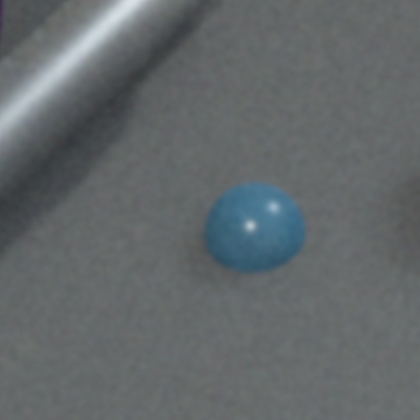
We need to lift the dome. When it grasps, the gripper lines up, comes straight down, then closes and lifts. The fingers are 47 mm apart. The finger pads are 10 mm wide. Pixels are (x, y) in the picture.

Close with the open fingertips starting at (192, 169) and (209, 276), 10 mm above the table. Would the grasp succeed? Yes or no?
No
